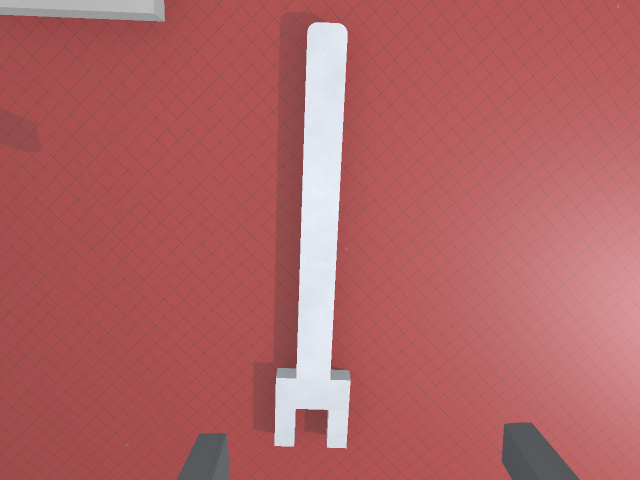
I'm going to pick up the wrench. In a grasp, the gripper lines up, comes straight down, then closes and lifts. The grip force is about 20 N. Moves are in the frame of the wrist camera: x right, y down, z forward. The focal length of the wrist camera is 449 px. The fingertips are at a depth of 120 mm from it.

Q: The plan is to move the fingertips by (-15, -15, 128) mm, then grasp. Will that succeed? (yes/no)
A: no
